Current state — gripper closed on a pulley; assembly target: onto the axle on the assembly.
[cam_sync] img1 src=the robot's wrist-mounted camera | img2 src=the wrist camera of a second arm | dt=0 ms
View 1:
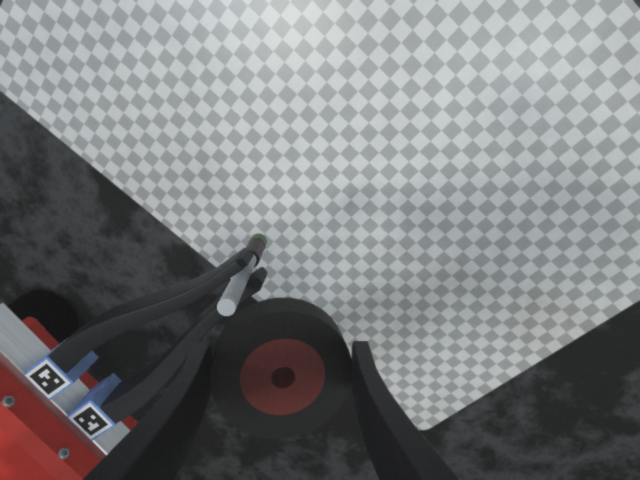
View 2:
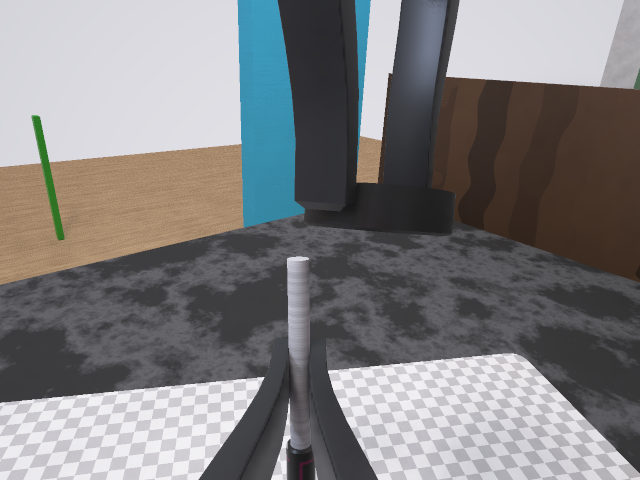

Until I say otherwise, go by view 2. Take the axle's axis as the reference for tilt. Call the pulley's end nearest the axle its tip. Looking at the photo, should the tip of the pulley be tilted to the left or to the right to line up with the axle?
To the right.
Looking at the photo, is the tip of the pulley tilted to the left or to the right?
To the left.
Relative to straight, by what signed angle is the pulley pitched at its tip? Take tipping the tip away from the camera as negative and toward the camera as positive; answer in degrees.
+6°
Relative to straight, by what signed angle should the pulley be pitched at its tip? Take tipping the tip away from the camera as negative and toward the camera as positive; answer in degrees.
-6°
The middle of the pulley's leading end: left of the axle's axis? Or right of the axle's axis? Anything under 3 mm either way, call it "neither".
Right
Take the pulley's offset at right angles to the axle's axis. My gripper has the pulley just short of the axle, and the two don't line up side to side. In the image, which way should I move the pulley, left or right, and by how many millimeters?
Left, 23.4 mm
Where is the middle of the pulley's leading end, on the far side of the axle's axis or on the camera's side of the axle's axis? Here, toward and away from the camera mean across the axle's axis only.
Far side
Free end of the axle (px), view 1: (226, 307)
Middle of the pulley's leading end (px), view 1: (280, 357)
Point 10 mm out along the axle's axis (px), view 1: (220, 319)
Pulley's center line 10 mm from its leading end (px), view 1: (282, 373)
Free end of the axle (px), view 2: (298, 258)
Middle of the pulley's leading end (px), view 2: (376, 229)
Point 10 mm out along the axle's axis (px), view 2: (297, 225)
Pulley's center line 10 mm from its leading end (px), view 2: (378, 197)
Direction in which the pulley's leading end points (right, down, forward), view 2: [-0.08, 1.00, 0.05]
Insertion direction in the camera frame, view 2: [0.01, 0.99, 0.15]
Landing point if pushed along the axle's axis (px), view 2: (375, 254)
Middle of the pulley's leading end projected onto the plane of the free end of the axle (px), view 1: (282, 347)
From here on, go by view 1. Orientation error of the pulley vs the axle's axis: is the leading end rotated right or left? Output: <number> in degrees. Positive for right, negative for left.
-7
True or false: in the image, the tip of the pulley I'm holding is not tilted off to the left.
False
